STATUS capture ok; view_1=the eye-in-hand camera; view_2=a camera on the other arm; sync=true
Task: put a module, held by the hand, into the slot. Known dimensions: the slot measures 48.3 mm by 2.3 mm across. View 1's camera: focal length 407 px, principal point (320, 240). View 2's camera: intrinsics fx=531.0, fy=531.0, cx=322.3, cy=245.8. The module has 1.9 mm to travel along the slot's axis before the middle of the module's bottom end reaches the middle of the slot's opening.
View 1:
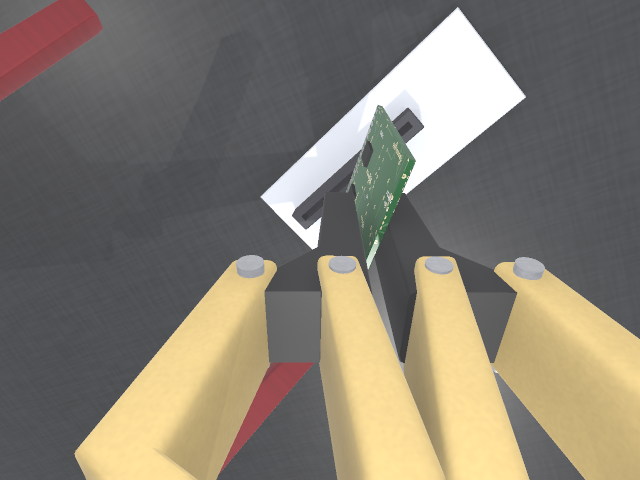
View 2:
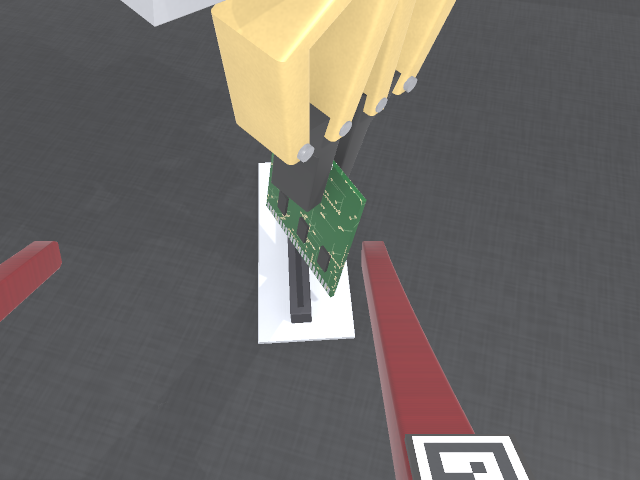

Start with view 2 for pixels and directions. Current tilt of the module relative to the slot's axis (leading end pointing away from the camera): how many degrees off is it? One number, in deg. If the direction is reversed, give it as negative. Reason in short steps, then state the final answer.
Leading end at (298, 248)
20 mm back along its center line: (305, 215)
If it were straight, that would be at (296, 216)
The difference has a component of 0.0 px further from the camera
At about 2.23 px/mm, that's 0.0 / 2.23 = 0.0 mm
Its back end leans asin(0.0 / 20) = 0° that way
Answer: 0

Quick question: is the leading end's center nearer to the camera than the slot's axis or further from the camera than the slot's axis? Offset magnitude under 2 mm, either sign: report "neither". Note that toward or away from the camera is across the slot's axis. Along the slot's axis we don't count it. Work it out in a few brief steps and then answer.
View 2: leading end at (298, 248), slot at (297, 251)
View 1: leading end at (354, 175), slot at (353, 174)
Let g be the gap along the axis, d the offset away from view 2's camera, and s the offset to the right in view 2
s ≈ 0.2 mm
In view 2 it looks 1.1 mm out along the axis: 0.57 g + 0.82 d = 1.1
In view 1 it looks 0.5 mm out along the axis: 0.23 g - 0.78 d + 0.57 s = 0.5
Solving: g = 1.9 mm, d = 0.1 mm
Answer: neither

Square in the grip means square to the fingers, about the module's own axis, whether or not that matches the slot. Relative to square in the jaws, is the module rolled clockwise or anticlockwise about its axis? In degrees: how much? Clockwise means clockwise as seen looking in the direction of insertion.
clockwise, 16 deg

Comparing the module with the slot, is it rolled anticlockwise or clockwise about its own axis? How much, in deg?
anticlockwise, 29 deg
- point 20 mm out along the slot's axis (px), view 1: (350, 190)
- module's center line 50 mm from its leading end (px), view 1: (367, 252)
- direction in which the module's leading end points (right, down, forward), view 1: [0.01, -0.48, 0.87]
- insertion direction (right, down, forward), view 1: [0.12, -0.38, 0.92]
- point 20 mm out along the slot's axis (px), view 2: (295, 219)
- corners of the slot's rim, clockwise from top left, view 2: (292, 203), (298, 203), (303, 306), (297, 307)
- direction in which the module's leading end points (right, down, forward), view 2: [-0.16, 0.58, 0.80]
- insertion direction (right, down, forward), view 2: [0.00, 0.58, 0.82]
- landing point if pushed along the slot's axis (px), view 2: (298, 251)
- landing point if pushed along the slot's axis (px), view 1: (354, 174)
